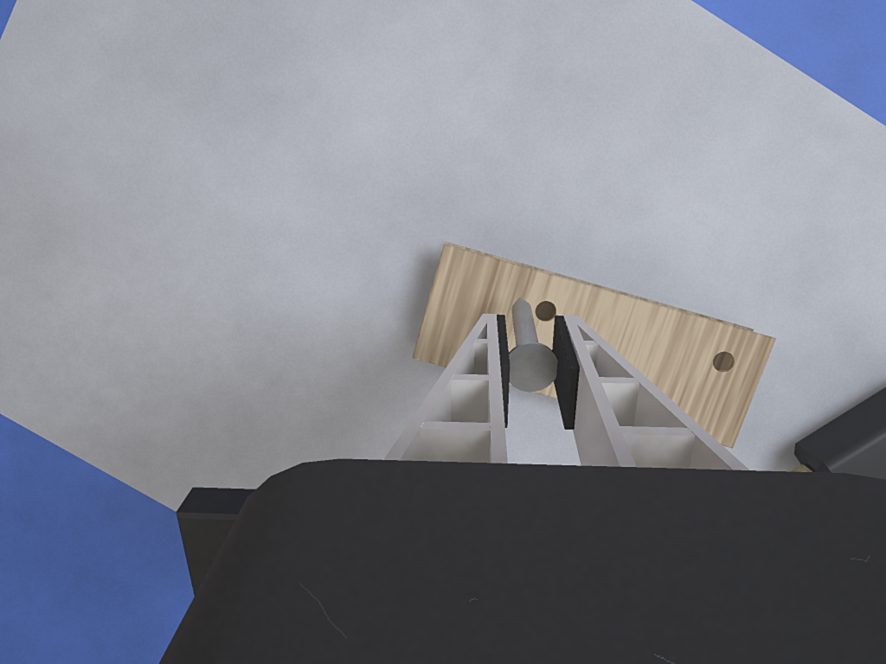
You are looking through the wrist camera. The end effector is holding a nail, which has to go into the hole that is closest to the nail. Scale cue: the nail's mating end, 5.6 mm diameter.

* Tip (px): [519, 299]
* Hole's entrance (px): [545, 311]
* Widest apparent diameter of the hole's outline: 21 px
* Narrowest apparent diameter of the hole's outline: 21 px
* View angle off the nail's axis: 21°
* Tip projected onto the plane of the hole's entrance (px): [516, 294]

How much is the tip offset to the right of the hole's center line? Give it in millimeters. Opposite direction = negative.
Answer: -9

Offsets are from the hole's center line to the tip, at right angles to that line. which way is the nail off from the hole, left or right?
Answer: left

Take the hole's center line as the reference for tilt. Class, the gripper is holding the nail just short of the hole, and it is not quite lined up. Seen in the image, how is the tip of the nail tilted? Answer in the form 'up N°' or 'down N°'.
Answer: up 13°

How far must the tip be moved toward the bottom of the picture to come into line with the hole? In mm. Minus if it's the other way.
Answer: 5

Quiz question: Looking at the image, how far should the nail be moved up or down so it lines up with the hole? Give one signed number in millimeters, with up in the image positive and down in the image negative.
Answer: -5 mm

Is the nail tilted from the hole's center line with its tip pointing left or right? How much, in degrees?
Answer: 1° right
